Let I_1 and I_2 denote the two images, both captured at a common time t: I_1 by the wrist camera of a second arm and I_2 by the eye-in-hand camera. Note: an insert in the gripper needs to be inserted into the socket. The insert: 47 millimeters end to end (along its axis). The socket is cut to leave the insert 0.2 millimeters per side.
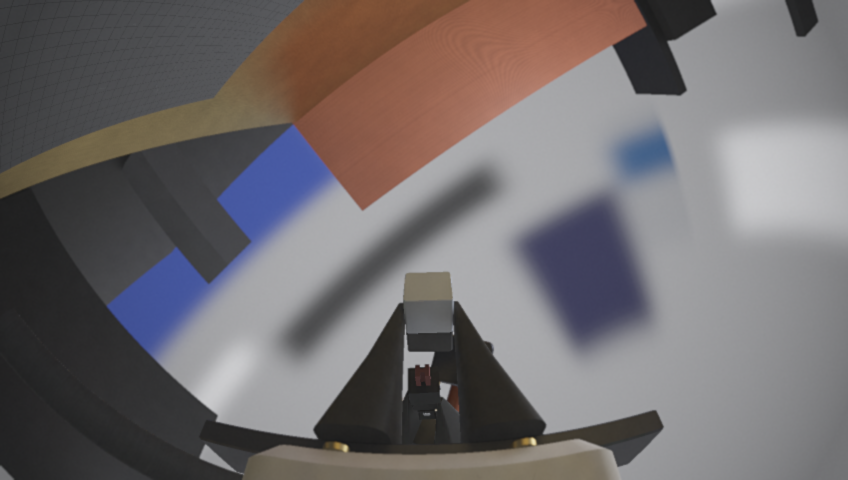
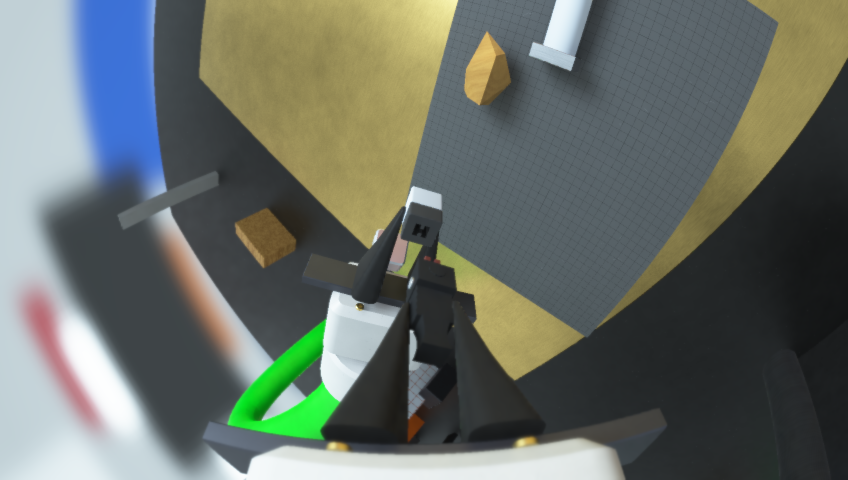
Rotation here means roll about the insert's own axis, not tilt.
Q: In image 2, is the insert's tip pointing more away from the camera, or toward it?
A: away

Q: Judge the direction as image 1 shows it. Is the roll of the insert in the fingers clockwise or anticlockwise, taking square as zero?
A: anticlockwise
